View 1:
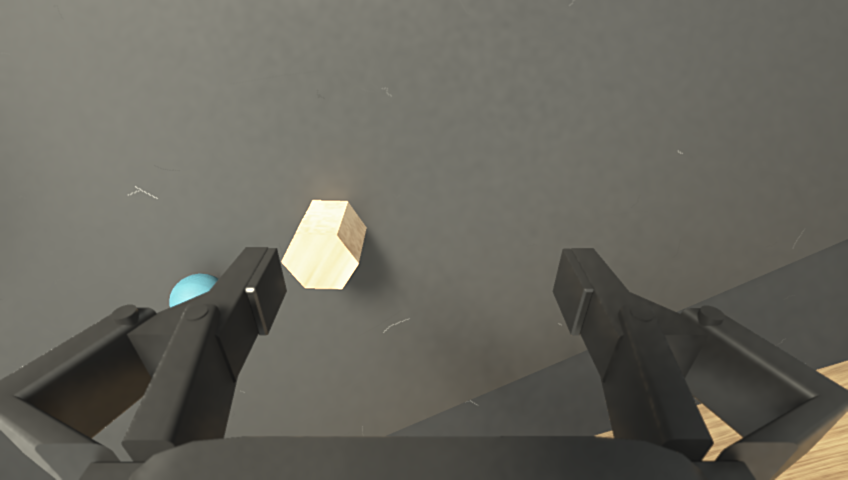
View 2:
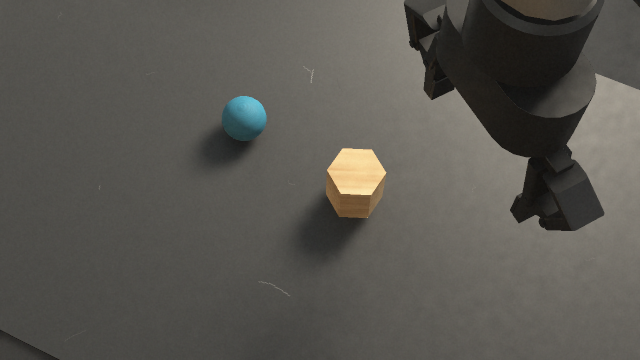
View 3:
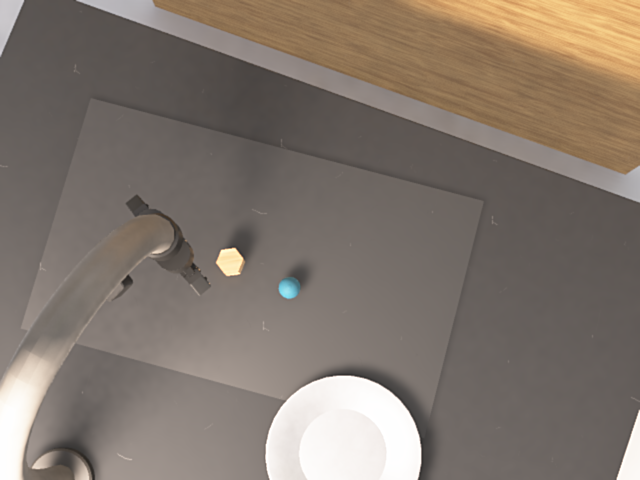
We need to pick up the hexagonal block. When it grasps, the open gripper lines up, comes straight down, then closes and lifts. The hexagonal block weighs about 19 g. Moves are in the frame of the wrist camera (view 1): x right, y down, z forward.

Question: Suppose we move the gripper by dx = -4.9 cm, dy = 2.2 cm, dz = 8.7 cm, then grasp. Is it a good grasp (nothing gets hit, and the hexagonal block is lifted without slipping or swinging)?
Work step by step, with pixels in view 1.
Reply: Open fingertips: (245, 300) and (402, 300)
Their height above the table: 4.2 cm
Way in: clear.
Between the pads: nothing. They close 0.7 cm short of it.
Answer: No.
